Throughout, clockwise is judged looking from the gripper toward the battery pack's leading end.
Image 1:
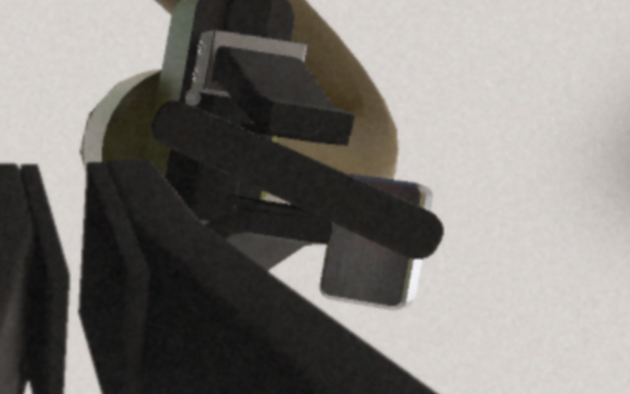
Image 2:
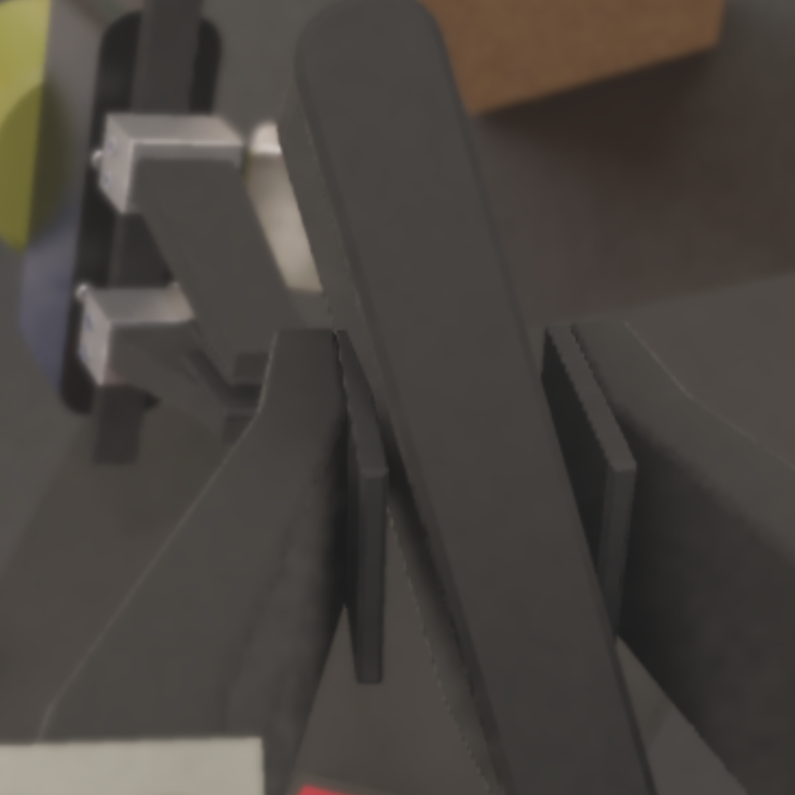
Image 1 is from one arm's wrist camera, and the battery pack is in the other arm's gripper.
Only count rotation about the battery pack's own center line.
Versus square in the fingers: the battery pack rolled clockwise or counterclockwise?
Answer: Counterclockwise

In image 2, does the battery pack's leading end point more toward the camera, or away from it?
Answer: Away
